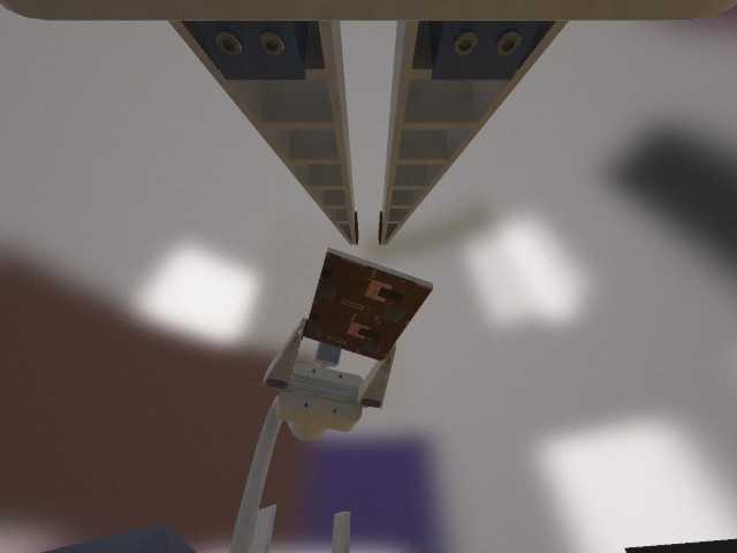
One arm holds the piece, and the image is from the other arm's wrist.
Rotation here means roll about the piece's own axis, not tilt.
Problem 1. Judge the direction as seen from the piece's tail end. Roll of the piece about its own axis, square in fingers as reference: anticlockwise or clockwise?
Anticlockwise
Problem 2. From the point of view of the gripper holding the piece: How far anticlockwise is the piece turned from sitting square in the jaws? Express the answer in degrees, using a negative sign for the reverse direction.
5
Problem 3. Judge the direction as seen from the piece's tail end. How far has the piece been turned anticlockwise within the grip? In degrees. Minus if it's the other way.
5
